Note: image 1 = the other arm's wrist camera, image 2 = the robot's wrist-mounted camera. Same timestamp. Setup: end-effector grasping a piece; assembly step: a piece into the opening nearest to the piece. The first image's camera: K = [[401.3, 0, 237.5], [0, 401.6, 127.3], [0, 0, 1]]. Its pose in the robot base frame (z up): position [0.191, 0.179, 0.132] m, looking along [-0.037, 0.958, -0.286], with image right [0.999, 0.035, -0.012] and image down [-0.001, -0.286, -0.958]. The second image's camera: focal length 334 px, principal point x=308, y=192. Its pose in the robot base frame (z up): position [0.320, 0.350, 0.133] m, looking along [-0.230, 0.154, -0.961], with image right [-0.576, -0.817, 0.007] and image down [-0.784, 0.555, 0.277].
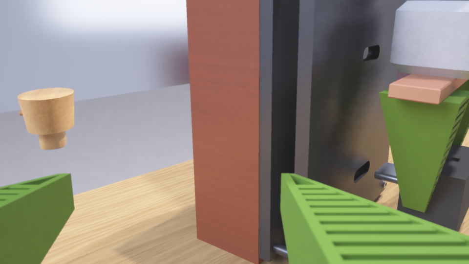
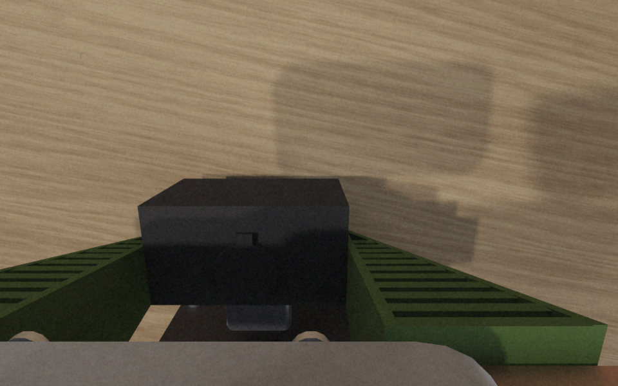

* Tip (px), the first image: x=380, y=169
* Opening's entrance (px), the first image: x=362, y=171
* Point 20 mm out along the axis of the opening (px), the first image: x=397, y=180
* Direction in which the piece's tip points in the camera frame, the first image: [-0.80, -0.18, 0.58]
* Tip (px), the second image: x=259, y=326
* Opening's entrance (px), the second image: x=305, y=345
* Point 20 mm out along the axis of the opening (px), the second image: x=305, y=293
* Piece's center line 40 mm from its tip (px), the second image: x=254, y=213
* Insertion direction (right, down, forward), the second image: [0.00, 0.96, 0.28]
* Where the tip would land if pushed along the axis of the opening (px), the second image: x=260, y=340
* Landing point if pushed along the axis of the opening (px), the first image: x=371, y=167
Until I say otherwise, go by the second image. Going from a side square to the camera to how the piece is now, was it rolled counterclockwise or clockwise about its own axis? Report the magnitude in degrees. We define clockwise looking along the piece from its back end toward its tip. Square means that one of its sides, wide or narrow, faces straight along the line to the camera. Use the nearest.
Clockwise, 10°
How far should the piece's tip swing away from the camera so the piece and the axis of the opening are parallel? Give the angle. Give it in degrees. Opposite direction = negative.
1
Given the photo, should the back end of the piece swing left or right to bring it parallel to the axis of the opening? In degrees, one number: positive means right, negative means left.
0
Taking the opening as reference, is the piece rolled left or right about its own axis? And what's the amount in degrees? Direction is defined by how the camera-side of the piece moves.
0°
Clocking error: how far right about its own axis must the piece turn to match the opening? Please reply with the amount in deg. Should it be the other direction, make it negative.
0
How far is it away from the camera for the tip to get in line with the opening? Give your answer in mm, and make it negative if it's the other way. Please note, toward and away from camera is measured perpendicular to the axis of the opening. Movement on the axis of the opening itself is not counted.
-4.1
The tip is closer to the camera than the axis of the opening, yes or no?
No
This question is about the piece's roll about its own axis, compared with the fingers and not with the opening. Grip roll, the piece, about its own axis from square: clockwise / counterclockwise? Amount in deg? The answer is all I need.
0°
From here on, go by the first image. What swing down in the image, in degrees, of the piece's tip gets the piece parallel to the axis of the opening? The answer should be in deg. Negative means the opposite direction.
1
